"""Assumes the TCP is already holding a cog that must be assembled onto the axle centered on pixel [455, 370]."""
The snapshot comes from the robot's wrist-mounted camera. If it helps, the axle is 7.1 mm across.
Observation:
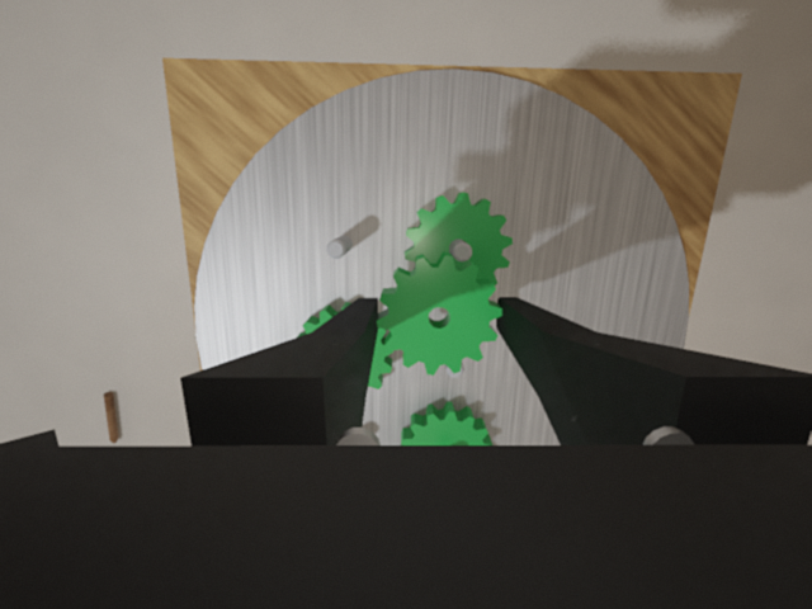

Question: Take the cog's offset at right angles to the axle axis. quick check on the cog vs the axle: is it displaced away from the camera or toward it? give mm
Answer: toward the camera, 28 mm

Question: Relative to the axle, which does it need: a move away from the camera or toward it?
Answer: away

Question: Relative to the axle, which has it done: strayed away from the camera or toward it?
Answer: toward
